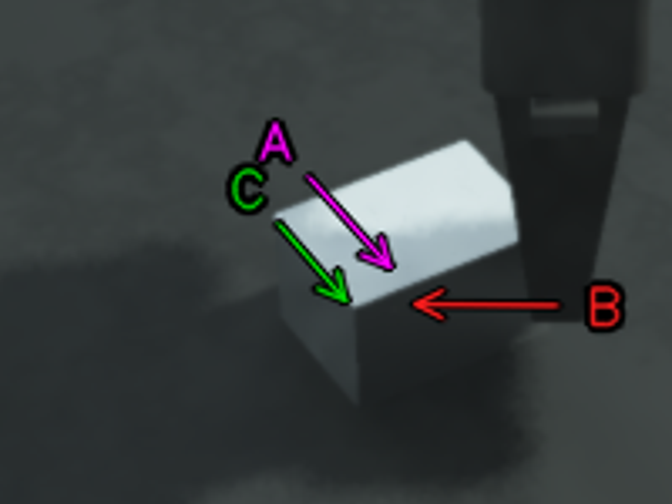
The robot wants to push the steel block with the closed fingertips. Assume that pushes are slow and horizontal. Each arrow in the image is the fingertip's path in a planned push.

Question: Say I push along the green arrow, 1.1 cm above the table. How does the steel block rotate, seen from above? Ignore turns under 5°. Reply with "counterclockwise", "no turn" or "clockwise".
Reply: counterclockwise
